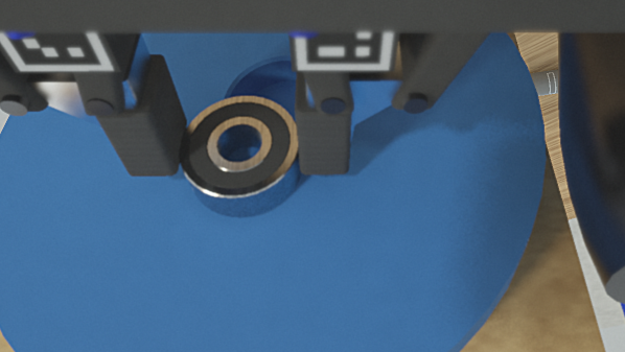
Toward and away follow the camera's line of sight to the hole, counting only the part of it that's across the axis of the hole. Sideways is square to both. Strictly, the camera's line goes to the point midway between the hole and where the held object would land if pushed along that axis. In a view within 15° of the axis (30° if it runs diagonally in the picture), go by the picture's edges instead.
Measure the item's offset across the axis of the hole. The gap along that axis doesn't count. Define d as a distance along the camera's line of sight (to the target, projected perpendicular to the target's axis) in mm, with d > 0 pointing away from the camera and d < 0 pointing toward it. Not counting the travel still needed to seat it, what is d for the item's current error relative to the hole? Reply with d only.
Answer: -16.5

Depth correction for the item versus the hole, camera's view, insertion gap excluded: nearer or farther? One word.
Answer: farther

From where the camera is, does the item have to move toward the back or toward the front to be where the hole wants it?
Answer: back

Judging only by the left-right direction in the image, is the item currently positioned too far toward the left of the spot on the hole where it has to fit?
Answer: Yes

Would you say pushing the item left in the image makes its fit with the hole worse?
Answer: Yes

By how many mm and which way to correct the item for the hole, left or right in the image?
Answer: 13.6 mm right

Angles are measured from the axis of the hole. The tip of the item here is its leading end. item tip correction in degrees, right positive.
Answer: 5.1

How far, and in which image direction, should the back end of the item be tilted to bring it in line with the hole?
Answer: 5.1° to the left
